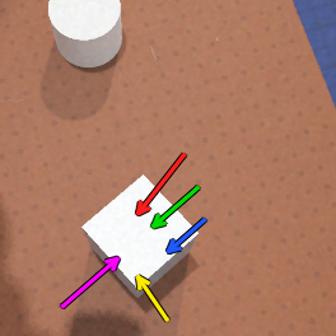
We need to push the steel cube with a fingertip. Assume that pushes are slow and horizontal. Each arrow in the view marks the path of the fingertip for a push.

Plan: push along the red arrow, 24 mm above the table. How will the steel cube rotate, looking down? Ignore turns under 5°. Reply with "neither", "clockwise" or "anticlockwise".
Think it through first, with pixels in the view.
The push goes from (183, 155) to (138, 213).
In the view, it goes mostly down.
The center of mass is at (140, 240).
The push's line passes left of the center of mass.
Pushing down, left of the center of mass, turns it counterclockwise.
Answer: anticlockwise
